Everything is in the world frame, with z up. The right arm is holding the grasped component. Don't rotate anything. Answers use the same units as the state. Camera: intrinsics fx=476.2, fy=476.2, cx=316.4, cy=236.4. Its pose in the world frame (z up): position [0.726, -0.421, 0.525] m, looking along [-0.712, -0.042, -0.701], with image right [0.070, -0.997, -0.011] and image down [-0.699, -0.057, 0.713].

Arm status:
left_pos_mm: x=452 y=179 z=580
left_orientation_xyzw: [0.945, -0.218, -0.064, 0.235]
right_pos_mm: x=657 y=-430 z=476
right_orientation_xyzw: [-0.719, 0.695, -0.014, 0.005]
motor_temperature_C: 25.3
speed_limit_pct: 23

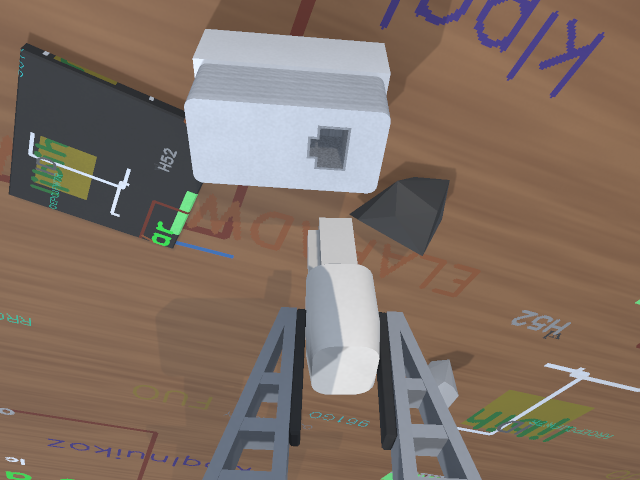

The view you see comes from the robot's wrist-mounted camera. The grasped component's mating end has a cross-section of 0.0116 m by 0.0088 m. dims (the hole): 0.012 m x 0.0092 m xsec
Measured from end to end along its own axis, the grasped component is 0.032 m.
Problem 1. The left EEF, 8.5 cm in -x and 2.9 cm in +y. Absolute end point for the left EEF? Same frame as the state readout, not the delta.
x=367 y=208 z=580
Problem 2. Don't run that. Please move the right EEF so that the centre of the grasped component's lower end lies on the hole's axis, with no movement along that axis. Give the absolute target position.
x=657 y=-430 z=476
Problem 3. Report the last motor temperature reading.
25.3 C
